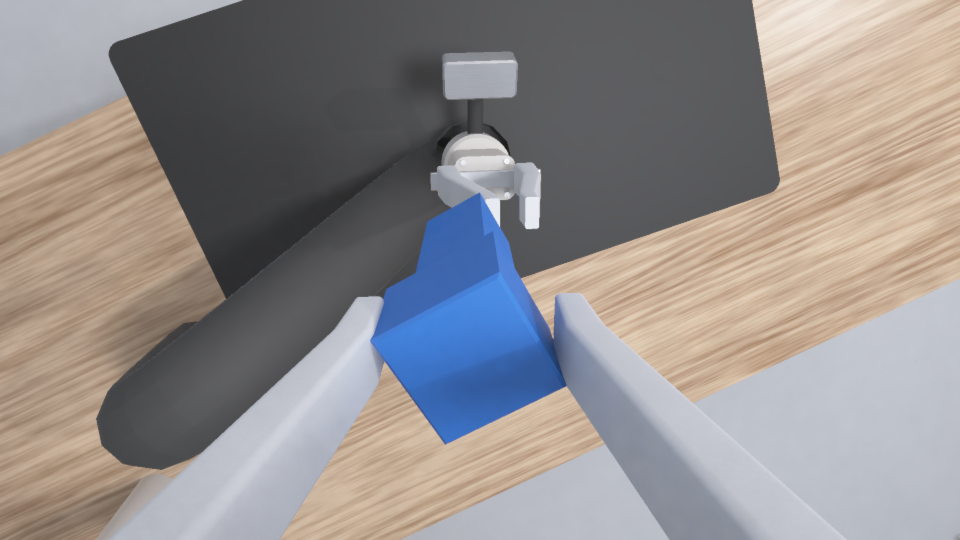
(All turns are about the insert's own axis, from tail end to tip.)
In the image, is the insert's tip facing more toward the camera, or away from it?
away

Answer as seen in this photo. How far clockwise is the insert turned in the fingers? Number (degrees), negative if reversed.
-29

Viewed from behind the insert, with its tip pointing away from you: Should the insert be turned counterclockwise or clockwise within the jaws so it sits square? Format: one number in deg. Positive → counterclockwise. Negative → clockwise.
-29

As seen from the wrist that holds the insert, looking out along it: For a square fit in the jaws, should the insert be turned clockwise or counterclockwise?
clockwise
